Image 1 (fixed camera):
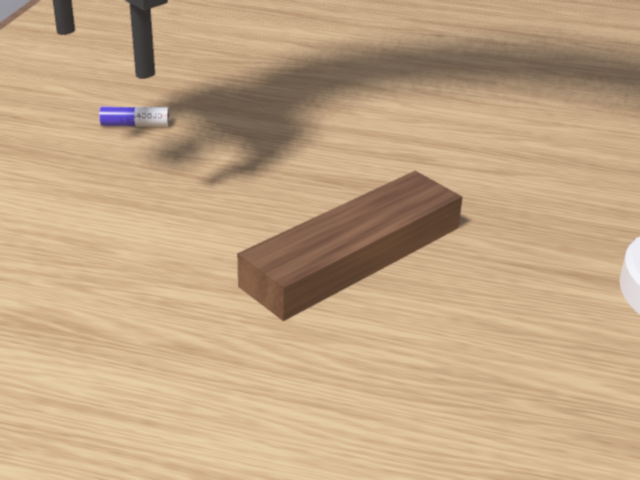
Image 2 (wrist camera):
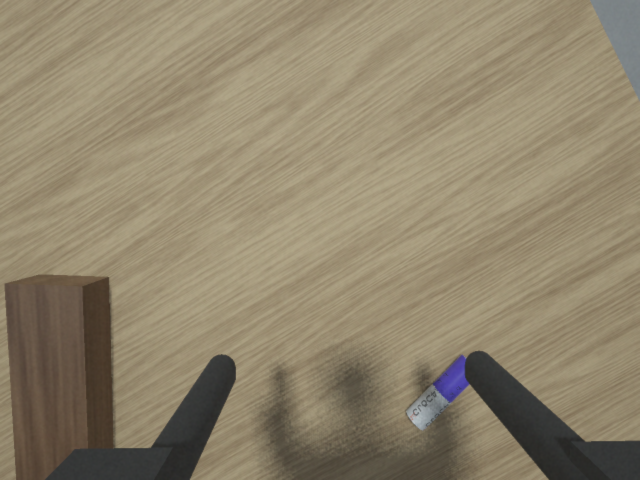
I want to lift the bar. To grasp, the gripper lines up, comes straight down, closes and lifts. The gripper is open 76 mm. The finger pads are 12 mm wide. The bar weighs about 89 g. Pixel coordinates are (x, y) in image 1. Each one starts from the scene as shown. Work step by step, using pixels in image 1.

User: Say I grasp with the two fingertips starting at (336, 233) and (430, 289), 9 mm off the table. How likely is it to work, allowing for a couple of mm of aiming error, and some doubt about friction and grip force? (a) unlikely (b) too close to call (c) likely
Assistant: Way in: a finger hits the bar at (339, 209).
Answer: a

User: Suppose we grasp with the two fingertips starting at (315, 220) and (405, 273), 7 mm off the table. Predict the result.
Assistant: Way in: clear.
The fingers overlap it by 18 mm from their tips.
Width at the pads: 41 mm
Once gripped, the pads press on it head-on.
Weight: about 89 g
Center of mass: (354, 240), 3 mm horizontally from the middle of where it's gripped
The pads can hold that.
Answer: It's held firmly, and lifts cleanly.

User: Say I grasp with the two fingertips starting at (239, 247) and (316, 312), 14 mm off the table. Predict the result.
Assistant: Way in: clear.
The fingers overlap it by 11 mm from their tips.
Width at the pads: 41 mm
Once gripped, the pads press on it about 5° from head-on.
Weight: about 89 g
Center of mass: (354, 240), 63 mm horizontally from the middle of where it's gripped
The pads can hold that.
Answer: It's held firmly, and lifts cleanly.

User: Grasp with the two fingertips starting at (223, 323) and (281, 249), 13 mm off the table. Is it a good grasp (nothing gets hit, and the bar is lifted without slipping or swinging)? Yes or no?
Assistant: Way in: a finger hits the bar at (291, 233).
Answer: No

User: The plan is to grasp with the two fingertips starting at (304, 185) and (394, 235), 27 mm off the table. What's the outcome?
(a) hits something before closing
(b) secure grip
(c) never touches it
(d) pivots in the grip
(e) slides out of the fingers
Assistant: Way in: clear.
Between the pads: nothing. They close 3 mm short of it.
Answer: c
